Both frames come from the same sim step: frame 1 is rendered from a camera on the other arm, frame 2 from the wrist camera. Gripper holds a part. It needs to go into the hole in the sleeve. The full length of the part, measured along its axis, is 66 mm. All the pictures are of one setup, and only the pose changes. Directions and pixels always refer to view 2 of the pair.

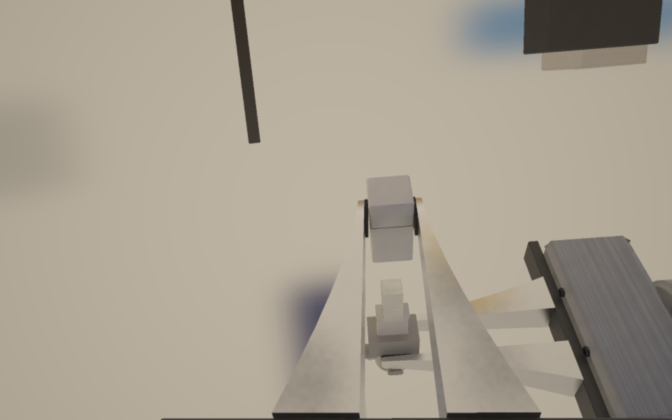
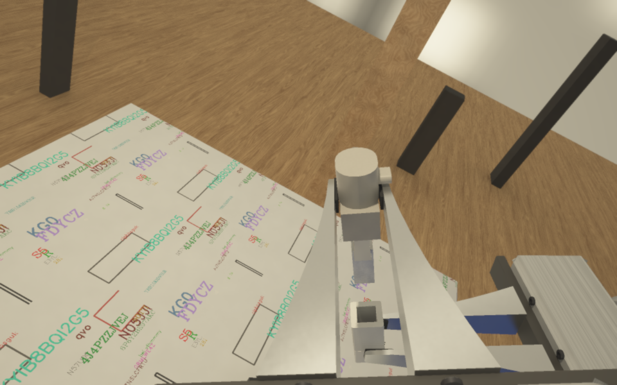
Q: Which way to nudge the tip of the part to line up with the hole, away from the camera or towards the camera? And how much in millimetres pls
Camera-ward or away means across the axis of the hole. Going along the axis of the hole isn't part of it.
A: 0 mm
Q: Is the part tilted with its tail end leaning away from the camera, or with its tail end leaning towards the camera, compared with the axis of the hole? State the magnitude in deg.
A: 0 deg
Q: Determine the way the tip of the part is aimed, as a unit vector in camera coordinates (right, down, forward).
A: [0.12, 0.79, 0.60]

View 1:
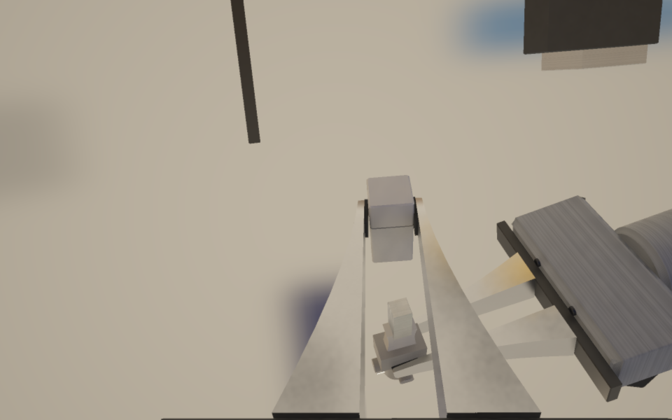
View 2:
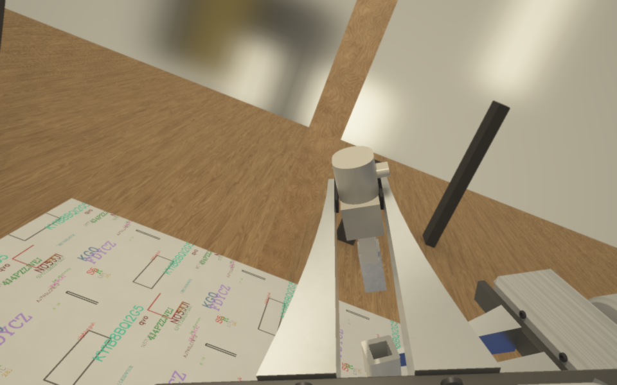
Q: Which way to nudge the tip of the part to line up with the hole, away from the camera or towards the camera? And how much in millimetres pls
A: away, 4 mm
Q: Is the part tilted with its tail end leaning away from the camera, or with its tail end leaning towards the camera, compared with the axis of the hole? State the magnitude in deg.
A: towards, 1 deg
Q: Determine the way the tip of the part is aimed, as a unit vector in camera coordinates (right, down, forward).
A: [0.21, 0.86, 0.46]

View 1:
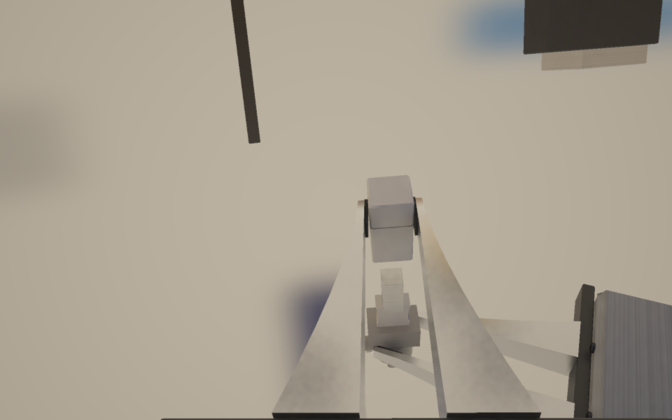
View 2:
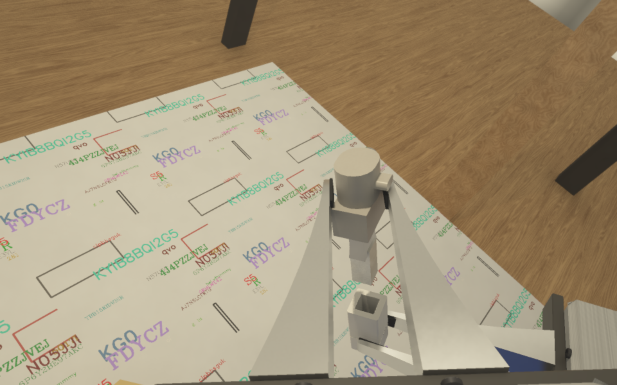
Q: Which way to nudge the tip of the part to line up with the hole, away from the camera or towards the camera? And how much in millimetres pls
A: 0 mm
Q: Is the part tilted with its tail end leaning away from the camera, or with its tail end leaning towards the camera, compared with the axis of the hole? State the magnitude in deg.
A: 0 deg
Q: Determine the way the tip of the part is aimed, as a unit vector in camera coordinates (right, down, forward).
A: [0.13, 0.80, 0.59]

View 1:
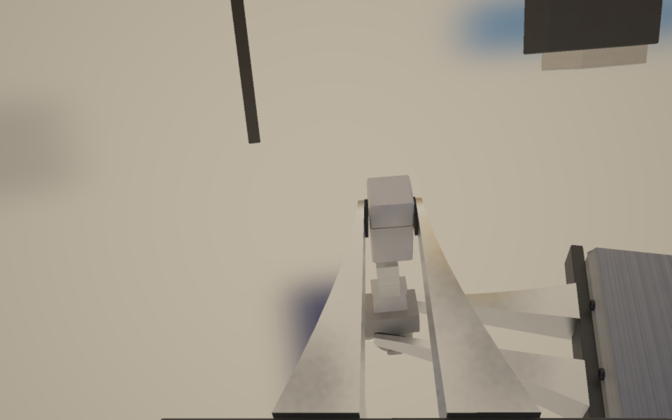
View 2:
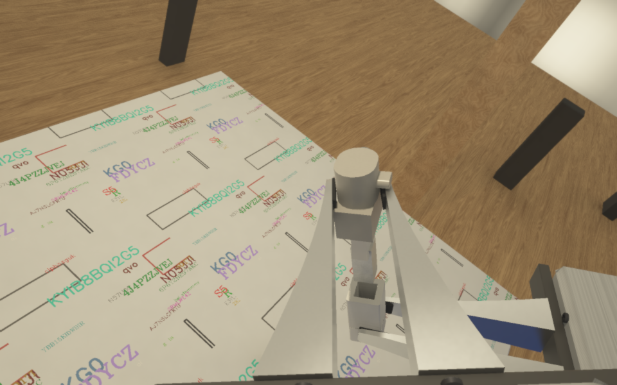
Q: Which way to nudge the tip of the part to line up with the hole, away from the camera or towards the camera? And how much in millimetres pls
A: towards, 2 mm
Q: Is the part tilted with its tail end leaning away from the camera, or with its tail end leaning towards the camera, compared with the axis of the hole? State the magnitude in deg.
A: towards, 2 deg
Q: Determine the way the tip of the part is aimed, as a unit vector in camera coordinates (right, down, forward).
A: [0.13, 0.79, 0.60]

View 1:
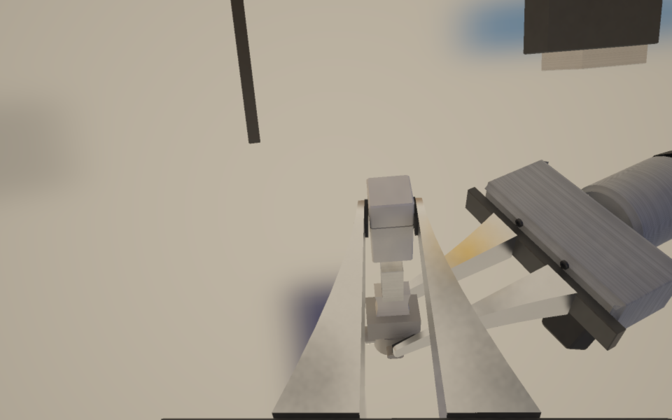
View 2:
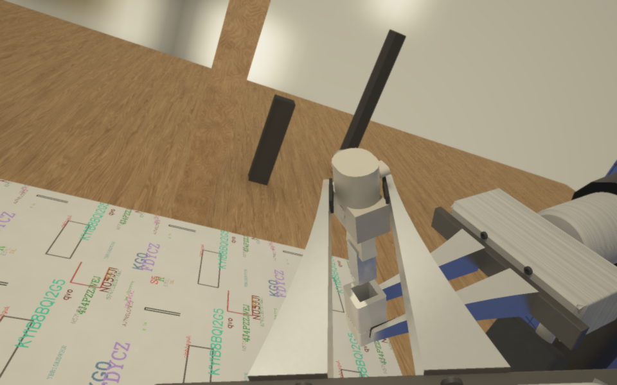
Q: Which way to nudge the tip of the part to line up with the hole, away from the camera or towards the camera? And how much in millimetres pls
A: 0 mm
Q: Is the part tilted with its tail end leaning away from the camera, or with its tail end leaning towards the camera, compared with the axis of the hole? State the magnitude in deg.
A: 0 deg
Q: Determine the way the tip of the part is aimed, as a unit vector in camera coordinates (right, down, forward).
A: [0.12, 0.79, 0.60]

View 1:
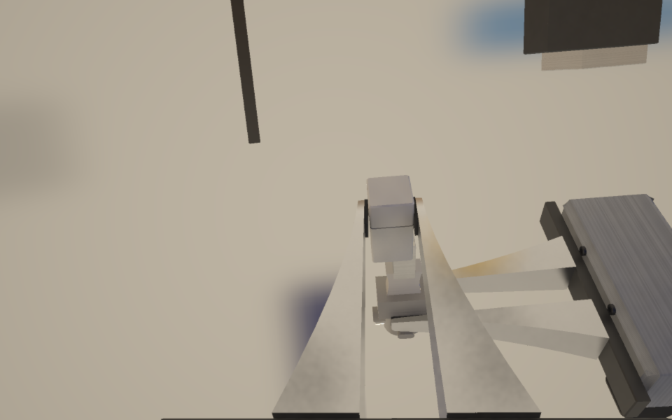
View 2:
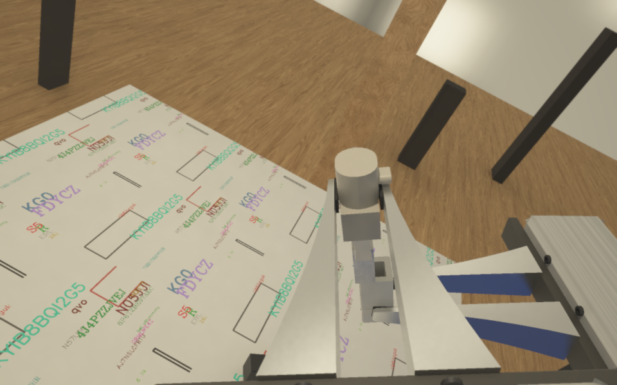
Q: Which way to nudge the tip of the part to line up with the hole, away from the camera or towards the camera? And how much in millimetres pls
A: away, 6 mm
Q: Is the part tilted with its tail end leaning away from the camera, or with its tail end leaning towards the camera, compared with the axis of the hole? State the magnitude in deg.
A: 0 deg
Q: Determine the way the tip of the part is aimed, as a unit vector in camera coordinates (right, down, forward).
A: [0.13, 0.79, 0.60]
